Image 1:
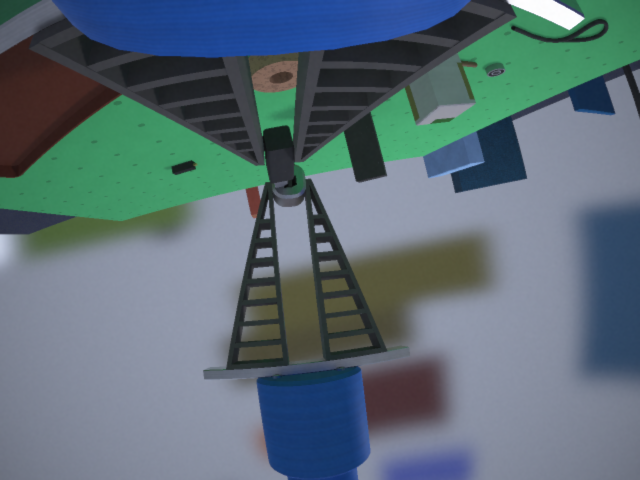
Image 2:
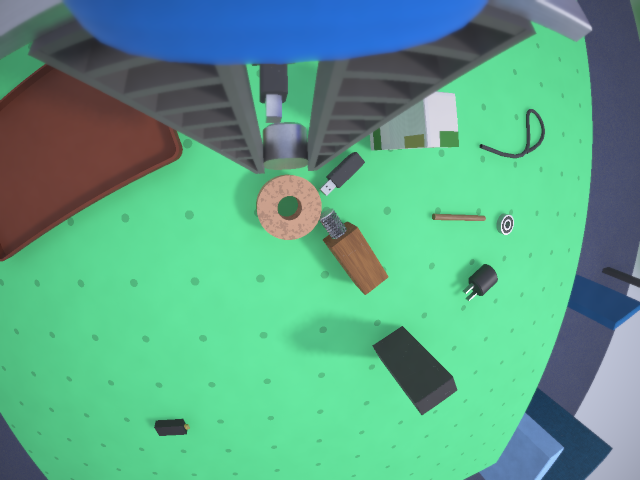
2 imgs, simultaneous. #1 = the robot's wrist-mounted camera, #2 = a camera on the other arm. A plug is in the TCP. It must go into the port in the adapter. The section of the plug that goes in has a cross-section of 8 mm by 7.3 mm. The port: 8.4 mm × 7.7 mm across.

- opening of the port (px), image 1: [289, 180]
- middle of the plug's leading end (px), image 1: [280, 180]
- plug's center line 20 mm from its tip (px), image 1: [279, 164]
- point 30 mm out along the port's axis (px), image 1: [290, 157]
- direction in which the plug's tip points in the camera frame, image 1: [-0.10, 0.24, 0.97]
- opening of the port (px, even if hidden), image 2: [286, 128]
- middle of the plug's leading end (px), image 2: [273, 120]
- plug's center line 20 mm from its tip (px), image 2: [273, 83]
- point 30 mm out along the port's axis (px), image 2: [284, 74]
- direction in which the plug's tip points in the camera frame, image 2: [0.06, 1.00, -0.01]
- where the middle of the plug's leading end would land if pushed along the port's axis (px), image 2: [274, 128]
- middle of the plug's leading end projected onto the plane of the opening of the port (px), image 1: [280, 183]
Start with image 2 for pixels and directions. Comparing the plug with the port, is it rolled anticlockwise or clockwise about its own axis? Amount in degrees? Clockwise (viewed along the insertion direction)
8 degrees anticlockwise
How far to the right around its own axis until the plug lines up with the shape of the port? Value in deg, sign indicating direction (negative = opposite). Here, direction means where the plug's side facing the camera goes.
-8
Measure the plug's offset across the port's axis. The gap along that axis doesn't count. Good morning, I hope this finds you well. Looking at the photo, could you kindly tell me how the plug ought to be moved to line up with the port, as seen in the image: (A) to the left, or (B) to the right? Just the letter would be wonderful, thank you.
B
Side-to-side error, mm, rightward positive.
-5.6 mm
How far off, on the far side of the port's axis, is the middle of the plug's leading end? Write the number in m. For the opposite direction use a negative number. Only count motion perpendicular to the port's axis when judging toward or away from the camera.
-0.0012
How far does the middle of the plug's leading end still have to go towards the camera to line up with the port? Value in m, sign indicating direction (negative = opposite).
-0.0012
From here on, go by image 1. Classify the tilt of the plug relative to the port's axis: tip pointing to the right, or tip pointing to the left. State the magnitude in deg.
0 degrees
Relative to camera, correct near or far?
Far
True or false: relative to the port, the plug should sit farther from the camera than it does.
True
